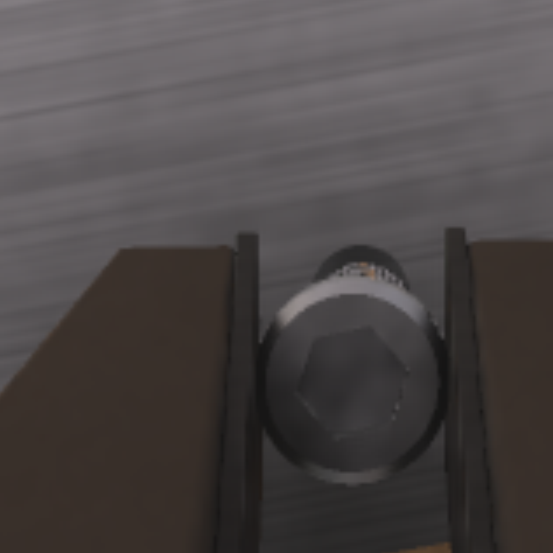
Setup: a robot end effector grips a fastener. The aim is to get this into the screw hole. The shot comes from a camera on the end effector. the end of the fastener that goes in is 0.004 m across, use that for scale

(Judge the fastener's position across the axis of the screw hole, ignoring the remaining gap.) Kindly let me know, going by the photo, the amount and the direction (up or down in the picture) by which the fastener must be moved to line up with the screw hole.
Down, 1.2 mm

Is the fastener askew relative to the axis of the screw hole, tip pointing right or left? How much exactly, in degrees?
right, 1°

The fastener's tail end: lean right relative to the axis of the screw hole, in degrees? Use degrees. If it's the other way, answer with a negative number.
-1
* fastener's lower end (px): x=363, y=310
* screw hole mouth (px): x=360, y=295
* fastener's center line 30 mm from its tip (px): x=352, y=378
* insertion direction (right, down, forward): [-0.04, 0.17, 0.98]
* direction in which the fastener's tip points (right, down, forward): [-0.02, 0.17, 0.98]
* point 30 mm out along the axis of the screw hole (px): x=363, y=344

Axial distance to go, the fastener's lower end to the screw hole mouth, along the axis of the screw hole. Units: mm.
Hard to tell when looking along the axis: roughly 15 to 31 mm. A side view would settle it.
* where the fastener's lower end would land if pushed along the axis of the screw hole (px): x=360, y=271
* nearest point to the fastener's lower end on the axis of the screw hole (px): x=362, y=340
